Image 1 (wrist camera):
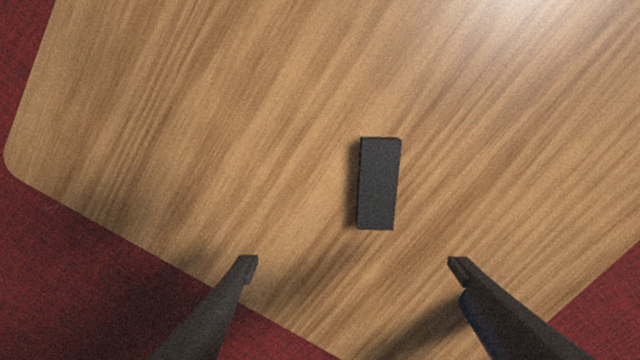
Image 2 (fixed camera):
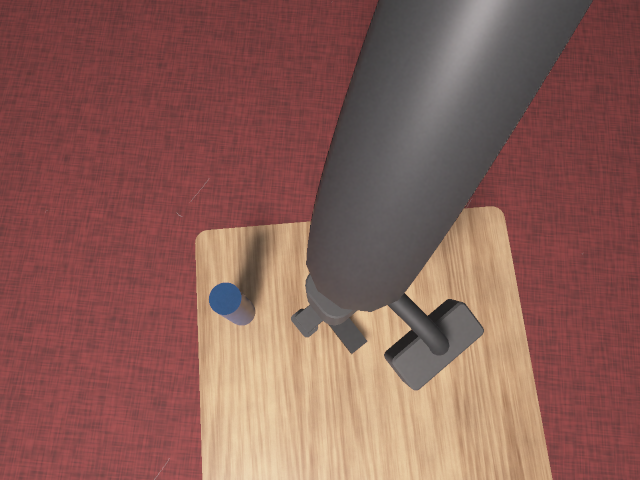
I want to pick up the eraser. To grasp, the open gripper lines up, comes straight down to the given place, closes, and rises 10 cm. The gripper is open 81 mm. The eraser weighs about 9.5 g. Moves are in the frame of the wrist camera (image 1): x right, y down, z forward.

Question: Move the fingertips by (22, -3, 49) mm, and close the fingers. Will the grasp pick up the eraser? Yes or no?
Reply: No

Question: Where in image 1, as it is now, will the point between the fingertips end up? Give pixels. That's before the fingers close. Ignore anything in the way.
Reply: (379, 232)

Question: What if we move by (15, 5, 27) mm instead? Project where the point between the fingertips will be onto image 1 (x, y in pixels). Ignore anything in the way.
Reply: (375, 254)

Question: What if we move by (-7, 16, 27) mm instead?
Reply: (332, 275)
